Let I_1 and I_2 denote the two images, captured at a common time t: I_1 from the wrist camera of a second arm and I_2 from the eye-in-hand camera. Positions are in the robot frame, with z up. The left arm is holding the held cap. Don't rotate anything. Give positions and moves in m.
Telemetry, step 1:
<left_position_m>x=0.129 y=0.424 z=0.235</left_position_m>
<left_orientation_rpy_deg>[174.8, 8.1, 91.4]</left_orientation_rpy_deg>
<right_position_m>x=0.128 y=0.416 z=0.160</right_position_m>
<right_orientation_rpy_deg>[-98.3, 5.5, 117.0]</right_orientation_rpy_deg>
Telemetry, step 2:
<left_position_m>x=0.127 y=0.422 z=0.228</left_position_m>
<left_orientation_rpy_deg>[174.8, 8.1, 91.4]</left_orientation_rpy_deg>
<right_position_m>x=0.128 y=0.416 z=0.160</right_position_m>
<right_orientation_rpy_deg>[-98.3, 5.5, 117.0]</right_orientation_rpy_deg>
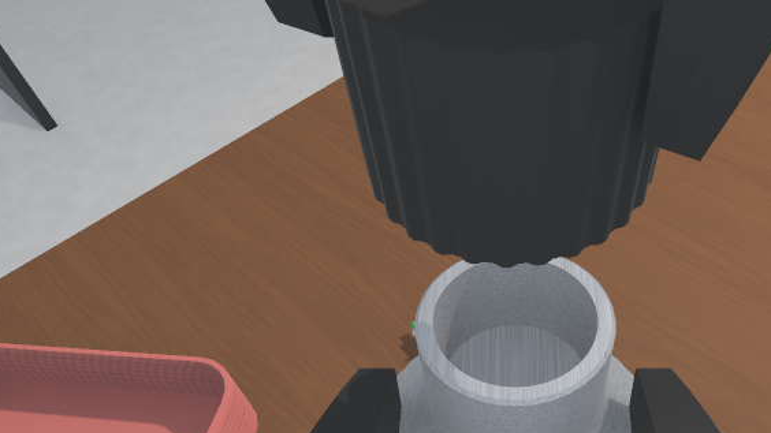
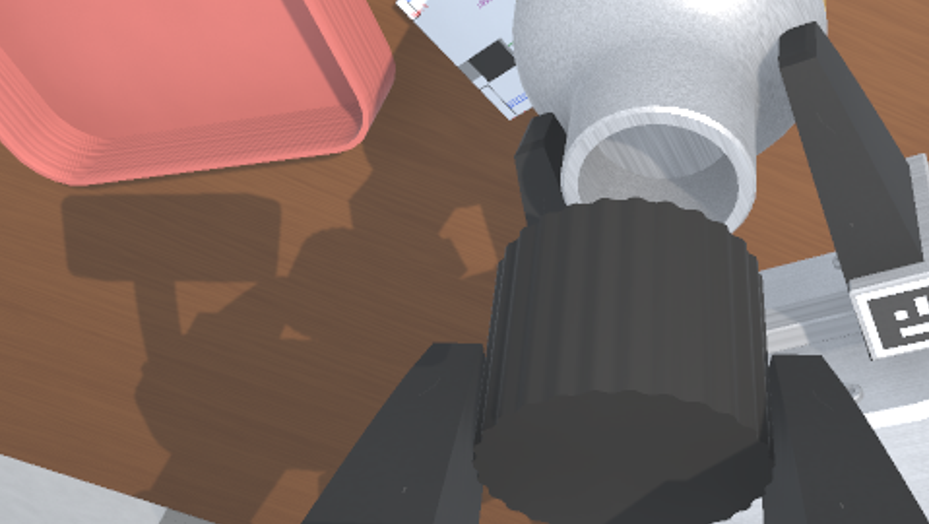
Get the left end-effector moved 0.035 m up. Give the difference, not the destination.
x=0.000 y=0.000 z=0.035

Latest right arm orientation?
[-98.3, 5.5, 117.0]
